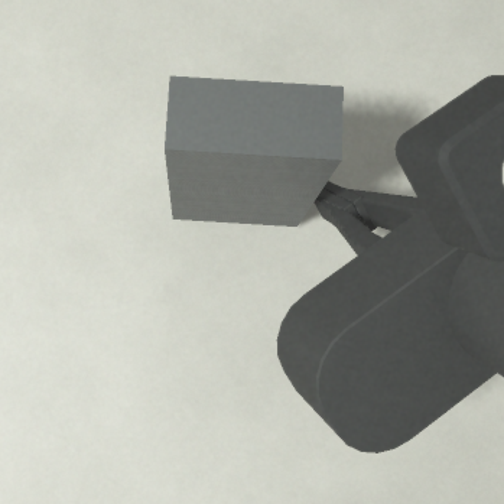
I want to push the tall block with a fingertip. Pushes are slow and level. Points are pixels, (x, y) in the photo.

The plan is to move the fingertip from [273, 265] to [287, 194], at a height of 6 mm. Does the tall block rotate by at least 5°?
Yes
